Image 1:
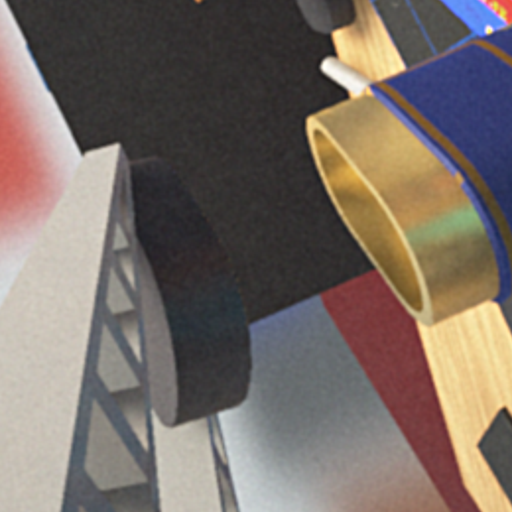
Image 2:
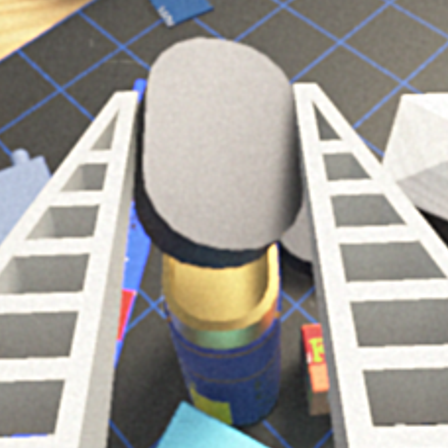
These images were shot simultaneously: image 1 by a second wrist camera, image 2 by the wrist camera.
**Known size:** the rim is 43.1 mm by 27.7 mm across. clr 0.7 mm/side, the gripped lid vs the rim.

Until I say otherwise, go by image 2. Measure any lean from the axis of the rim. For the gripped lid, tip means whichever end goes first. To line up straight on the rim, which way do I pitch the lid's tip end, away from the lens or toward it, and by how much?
Toward the lens, 9°
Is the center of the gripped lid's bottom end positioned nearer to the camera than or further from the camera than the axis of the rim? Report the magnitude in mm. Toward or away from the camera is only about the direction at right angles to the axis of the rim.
4 mm further
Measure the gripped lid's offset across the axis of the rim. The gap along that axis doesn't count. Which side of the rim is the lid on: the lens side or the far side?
the far side
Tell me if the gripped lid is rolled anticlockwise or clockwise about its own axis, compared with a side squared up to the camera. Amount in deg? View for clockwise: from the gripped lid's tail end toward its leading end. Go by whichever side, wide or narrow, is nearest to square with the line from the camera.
28° anticlockwise
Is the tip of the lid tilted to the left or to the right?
The tip is tilted to the left.
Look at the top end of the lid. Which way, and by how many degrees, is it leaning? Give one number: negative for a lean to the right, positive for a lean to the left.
-19°
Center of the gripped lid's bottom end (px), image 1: [191, 271]
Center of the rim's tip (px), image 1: [362, 214]
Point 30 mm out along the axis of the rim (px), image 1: [206, 283]
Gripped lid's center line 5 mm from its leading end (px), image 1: [165, 278]
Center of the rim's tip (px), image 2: [219, 246]
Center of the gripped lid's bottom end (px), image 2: [209, 161]
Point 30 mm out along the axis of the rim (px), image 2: [210, 182]
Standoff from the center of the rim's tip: 32 mm
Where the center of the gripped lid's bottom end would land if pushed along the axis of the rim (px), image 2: [218, 231]
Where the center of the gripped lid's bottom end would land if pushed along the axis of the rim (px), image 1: [351, 200]
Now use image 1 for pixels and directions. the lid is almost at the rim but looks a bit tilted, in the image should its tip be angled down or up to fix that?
its tip should be angled up.
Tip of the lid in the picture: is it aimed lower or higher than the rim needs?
lower
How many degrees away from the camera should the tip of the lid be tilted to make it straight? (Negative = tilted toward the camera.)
-19°
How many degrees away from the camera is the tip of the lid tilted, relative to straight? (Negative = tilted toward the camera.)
19°
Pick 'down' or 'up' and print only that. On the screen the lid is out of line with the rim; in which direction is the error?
up
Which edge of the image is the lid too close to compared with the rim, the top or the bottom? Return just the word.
top
